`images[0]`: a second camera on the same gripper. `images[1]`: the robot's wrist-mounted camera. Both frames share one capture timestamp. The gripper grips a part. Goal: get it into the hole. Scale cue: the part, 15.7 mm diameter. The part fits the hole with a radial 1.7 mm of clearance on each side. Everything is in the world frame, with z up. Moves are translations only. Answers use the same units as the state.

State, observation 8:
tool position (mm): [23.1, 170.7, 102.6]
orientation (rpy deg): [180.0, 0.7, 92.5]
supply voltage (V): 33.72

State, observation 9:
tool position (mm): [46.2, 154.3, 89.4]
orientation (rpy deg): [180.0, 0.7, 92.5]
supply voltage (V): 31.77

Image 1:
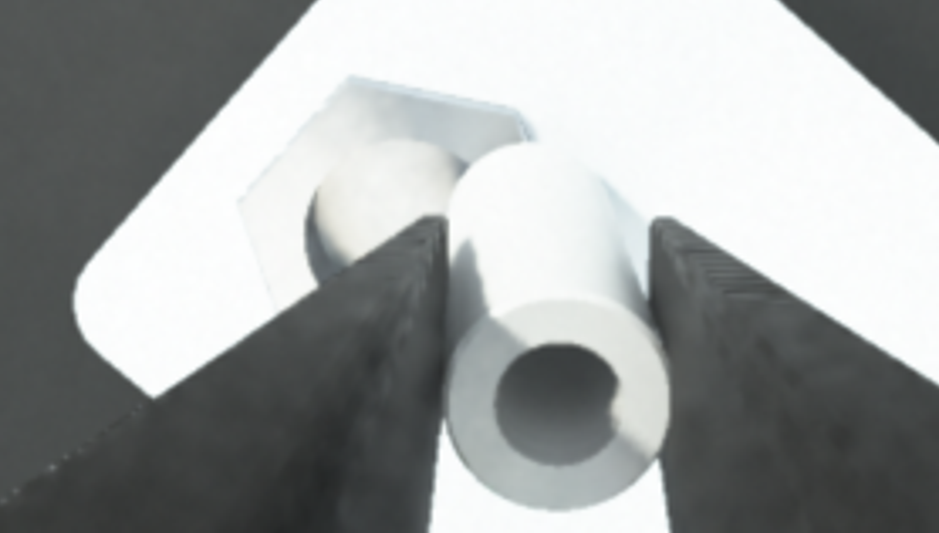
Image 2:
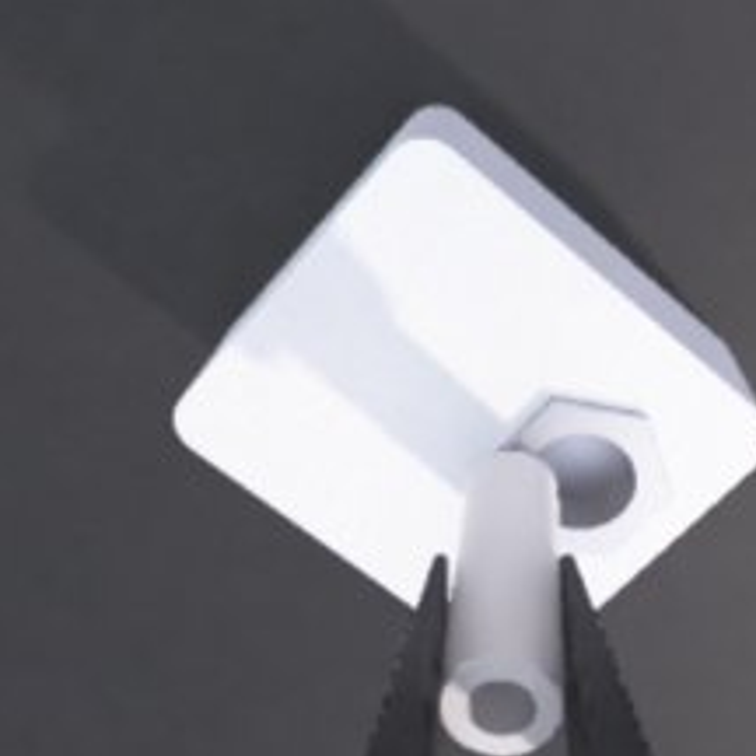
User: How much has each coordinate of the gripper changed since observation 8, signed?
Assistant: [23.1, -16.4, -13.2]
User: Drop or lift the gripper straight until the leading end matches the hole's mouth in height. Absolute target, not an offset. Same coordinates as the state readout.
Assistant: [46.2, 154.3, 89.0]
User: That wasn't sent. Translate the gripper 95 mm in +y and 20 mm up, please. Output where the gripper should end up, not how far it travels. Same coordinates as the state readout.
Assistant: [46.2, 249.3, 109.4]
